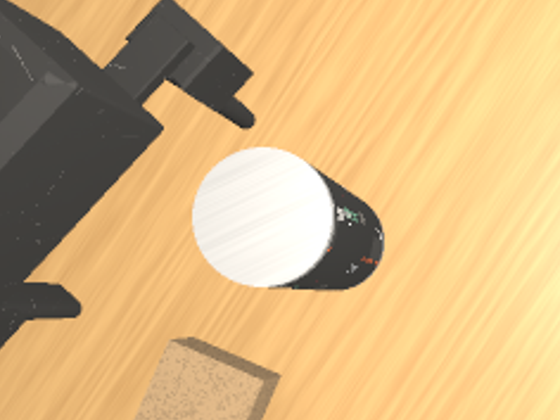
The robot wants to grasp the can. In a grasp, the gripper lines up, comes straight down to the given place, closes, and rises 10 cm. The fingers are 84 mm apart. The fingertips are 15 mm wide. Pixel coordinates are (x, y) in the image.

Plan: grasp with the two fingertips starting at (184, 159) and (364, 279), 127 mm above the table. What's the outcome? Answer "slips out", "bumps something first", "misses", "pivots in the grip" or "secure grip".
secure grip
